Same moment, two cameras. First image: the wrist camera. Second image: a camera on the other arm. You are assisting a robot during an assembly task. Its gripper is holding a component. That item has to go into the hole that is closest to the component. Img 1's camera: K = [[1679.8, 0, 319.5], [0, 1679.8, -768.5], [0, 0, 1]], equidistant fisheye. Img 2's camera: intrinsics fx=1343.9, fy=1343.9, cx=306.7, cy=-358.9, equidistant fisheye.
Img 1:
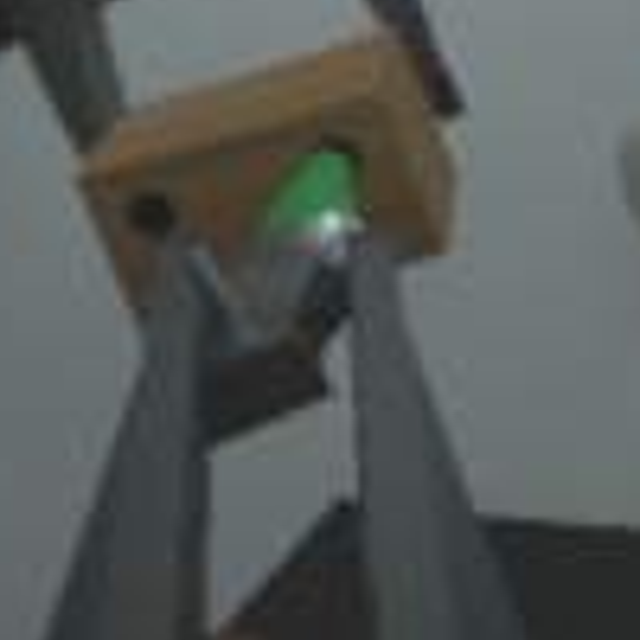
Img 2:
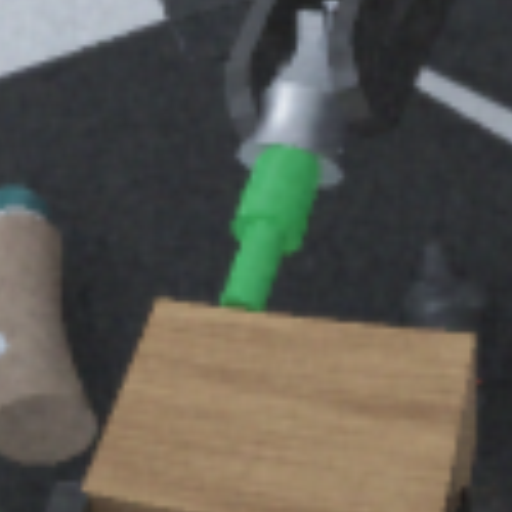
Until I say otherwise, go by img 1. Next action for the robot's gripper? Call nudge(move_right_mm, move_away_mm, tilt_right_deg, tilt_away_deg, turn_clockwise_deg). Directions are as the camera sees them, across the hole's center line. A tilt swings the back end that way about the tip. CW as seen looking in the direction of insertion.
nudge(0.1, 0.0, 0, -1, 10)
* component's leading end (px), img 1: [329, 172]
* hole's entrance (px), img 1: [334, 160]
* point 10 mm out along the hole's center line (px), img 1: [324, 191]
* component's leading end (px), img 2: [239, 312]
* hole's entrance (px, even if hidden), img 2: [230, 339]
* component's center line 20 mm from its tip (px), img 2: [280, 193]
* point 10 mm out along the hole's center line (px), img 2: [251, 275]
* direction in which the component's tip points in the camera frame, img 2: [-0.22, 0.40, -0.89]
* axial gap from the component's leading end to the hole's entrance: 4.1 mm
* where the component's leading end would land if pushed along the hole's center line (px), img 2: [231, 338]
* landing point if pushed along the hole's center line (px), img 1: [334, 160]
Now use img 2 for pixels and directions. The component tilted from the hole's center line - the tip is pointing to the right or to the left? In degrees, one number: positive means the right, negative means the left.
-1
